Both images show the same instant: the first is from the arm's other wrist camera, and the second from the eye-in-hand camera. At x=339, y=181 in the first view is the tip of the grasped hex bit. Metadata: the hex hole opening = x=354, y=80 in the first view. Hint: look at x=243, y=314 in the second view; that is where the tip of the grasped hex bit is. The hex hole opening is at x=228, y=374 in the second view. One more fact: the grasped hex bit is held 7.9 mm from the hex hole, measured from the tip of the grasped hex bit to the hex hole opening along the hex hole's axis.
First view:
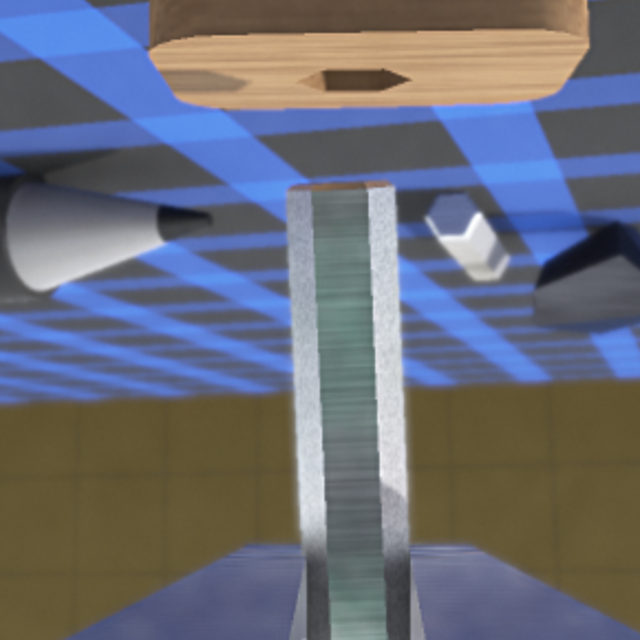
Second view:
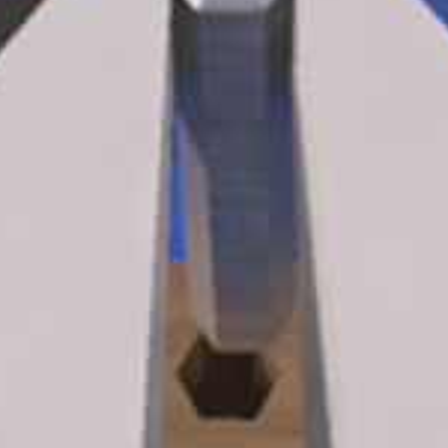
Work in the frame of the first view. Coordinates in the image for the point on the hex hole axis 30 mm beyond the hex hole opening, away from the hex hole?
x=361, y=456
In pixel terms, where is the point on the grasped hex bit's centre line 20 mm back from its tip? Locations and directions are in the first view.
x=350, y=424
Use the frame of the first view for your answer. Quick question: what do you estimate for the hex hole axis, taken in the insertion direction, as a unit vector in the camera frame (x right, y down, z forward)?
[-0.02, -0.99, 0.12]
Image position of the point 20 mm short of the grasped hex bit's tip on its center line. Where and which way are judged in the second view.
x=237, y=163
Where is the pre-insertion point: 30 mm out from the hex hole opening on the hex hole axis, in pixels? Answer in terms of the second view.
x=226, y=212
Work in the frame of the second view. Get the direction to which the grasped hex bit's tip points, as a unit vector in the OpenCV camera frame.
[0.06, 0.76, 0.65]
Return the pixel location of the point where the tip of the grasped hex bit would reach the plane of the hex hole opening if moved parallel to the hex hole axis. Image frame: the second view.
x=243, y=352
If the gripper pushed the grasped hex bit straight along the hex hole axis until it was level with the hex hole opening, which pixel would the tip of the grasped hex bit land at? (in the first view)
x=338, y=86
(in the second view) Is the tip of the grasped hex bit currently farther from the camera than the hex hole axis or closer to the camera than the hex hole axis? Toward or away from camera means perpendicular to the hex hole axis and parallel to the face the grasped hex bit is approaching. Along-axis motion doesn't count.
Farther
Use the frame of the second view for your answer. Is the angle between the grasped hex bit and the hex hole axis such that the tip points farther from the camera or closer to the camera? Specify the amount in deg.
10° closer
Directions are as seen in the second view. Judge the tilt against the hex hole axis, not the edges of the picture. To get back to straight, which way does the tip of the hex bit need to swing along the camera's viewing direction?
Away from the camera
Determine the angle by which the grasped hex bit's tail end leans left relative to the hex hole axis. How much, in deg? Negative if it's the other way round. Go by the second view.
1
